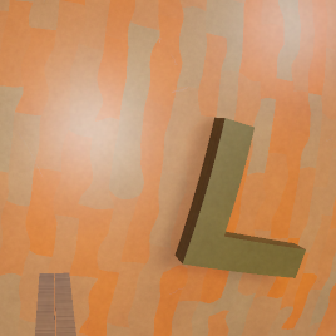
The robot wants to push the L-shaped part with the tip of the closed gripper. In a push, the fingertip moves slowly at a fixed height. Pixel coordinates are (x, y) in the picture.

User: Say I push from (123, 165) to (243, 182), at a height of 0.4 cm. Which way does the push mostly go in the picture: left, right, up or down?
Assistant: right

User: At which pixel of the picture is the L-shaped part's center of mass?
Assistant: (236, 223)

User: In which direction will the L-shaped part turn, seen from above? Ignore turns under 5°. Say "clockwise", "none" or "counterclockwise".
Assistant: clockwise
